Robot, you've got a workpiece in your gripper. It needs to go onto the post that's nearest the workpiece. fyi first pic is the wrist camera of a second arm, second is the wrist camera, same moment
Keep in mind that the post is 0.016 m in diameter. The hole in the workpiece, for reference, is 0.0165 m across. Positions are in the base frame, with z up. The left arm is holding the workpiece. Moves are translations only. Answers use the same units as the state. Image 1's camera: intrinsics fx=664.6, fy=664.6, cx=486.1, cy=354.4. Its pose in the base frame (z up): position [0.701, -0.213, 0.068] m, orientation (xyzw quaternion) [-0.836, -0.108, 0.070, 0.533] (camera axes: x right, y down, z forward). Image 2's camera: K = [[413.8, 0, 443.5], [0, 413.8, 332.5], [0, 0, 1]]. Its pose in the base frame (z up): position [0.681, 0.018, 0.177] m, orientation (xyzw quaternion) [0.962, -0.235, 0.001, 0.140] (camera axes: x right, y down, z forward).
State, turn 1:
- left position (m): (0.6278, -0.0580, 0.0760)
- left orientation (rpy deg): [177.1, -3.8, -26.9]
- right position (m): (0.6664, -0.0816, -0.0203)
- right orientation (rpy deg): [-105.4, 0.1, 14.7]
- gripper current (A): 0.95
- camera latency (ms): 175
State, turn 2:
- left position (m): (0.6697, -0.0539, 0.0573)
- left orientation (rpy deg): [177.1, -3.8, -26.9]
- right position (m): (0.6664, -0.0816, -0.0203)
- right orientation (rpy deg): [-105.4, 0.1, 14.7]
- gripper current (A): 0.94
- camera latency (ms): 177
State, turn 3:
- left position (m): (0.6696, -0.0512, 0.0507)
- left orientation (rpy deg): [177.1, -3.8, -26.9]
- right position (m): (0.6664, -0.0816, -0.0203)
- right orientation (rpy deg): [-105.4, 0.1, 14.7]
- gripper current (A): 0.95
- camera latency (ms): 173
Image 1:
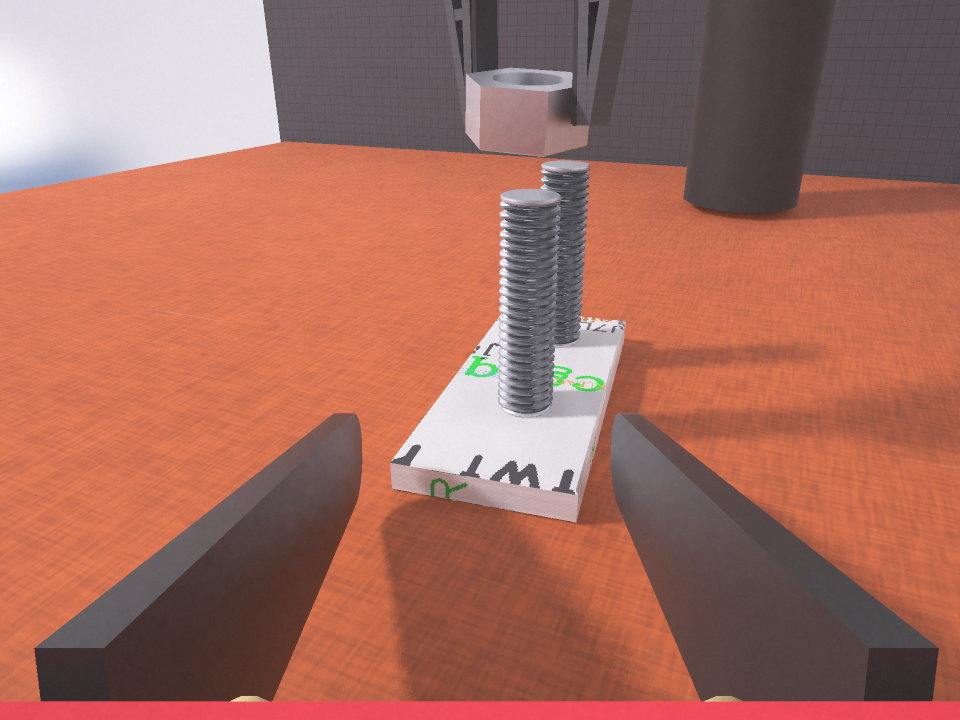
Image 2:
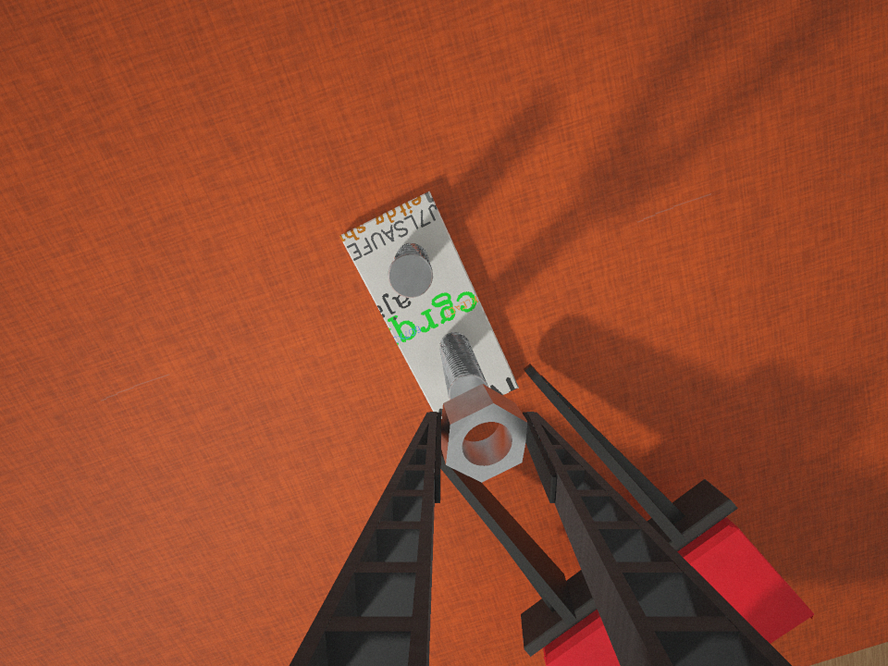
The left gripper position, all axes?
(0.6696, -0.0512, 0.0507)
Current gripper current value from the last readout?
0.95 A
